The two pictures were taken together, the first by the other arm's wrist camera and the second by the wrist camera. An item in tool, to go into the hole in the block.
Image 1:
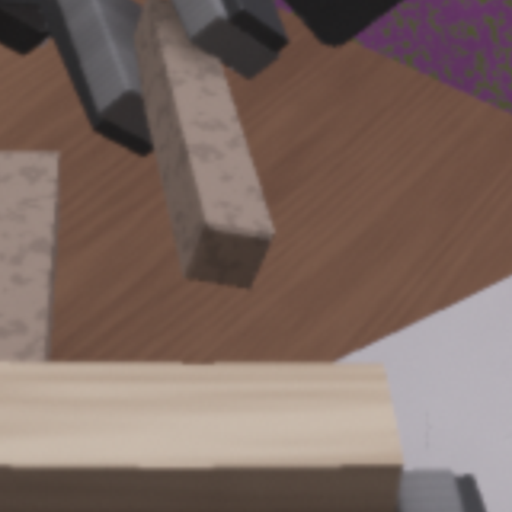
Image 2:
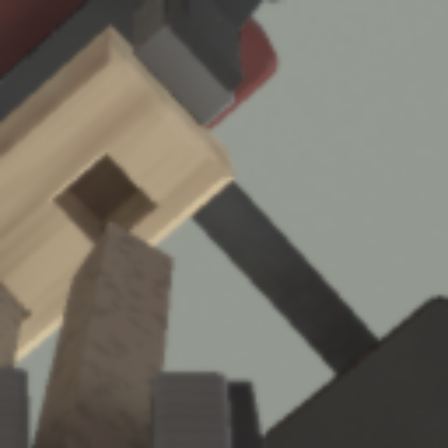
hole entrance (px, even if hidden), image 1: [225, 422]
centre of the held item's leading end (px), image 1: [229, 259]
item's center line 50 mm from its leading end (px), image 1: [174, 53]
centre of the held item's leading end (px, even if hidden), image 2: [123, 265]
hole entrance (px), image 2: [103, 203]
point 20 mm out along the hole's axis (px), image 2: [103, 249]
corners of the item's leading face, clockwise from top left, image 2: [112, 225], [167, 257], [133, 305], [79, 274]
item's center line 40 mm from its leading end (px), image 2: [96, 427]
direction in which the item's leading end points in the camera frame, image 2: [0.06, -0.22, 0.97]
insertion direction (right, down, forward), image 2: [-0.02, -0.14, 0.99]
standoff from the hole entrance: 27 mm
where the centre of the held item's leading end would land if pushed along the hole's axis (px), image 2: [121, 202]
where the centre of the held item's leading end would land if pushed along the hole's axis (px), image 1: [243, 411]
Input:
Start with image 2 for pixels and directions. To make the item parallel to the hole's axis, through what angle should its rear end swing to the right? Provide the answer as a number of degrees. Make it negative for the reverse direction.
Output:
+4
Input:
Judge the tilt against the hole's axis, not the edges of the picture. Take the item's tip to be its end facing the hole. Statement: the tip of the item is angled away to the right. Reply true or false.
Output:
true
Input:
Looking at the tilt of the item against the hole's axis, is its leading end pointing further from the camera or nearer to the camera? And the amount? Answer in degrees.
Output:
nearer, 4°
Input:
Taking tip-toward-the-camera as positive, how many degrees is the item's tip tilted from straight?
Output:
4 degrees
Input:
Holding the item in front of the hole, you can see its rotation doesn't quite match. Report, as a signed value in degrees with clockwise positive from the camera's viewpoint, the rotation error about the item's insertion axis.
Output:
-16 degrees
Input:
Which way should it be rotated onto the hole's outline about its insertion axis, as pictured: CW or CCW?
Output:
CW
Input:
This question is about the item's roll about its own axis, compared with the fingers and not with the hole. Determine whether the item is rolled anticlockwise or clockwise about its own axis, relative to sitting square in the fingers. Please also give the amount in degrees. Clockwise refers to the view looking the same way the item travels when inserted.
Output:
clockwise, 29°
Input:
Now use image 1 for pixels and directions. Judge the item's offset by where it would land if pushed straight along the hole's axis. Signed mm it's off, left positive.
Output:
-2 mm
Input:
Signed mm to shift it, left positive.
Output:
2 mm
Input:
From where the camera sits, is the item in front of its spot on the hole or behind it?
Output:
in front
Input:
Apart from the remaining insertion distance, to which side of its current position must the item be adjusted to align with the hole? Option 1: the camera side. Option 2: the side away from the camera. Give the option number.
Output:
2
